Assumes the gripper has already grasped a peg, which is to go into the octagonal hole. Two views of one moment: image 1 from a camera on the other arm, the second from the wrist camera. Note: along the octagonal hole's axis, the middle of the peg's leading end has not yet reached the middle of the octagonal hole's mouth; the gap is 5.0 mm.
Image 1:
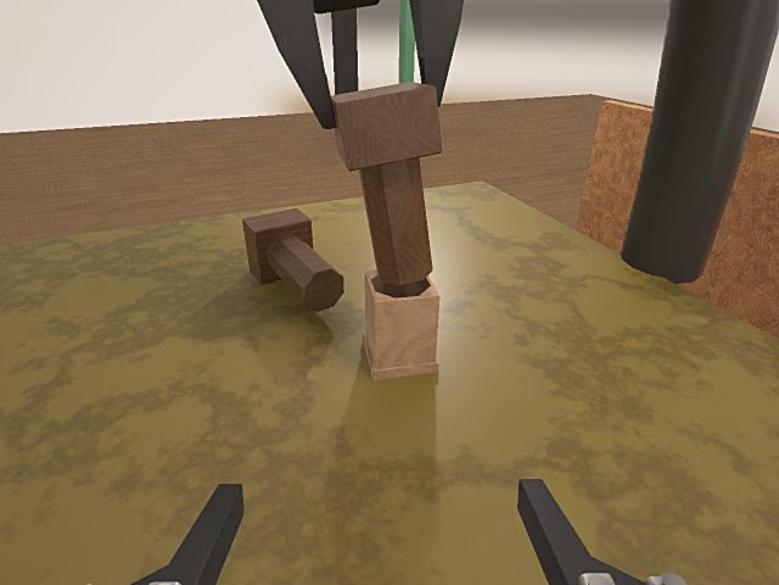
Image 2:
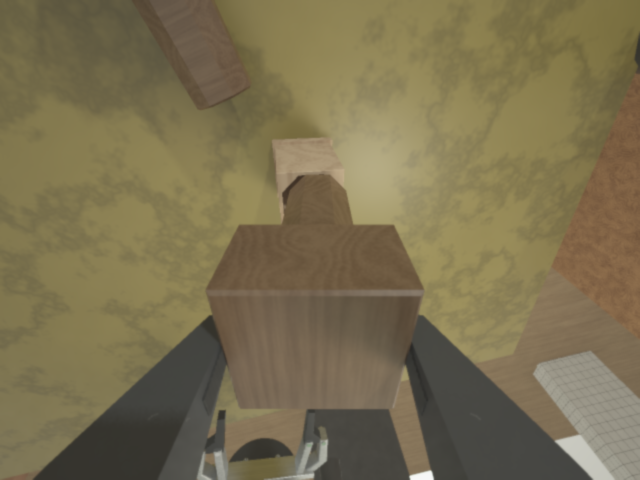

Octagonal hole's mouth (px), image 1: [400, 282]
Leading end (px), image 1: [405, 273]
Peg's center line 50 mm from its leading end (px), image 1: [394, 204]
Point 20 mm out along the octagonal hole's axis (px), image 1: [401, 256]
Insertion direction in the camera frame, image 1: [-0.01, 0.87, 0.49]
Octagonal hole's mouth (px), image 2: [311, 201]
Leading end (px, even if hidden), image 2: [318, 200]
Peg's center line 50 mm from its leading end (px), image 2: [317, 240]
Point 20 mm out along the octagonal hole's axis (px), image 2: [315, 216]
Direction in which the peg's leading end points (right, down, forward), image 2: [0.00, -0.53, 0.85]
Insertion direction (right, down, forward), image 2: [-0.14, -0.59, 0.80]
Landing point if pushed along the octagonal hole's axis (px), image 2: [317, 197]
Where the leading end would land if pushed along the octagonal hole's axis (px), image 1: [404, 279]
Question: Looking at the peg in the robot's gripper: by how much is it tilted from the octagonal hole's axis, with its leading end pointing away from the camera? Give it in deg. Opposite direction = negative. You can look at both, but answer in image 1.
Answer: -3
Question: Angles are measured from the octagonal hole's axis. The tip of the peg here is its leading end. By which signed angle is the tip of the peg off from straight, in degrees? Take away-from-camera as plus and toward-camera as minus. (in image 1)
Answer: -3°
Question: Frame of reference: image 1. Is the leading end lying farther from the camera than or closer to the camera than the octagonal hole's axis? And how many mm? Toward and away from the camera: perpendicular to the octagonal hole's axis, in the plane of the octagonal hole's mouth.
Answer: Farther, 4.0 mm
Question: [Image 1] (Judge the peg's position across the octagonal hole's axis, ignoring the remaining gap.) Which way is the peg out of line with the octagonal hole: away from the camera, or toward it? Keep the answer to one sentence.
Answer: It is out of line away from the camera.
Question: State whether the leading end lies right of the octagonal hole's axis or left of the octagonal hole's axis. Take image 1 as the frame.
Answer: Right
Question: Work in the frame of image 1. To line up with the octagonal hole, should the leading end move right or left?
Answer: Left
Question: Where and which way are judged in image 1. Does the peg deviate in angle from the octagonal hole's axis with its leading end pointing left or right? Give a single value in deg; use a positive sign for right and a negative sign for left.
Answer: 9
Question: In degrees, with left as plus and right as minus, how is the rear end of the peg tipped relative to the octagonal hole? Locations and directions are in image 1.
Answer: +9°
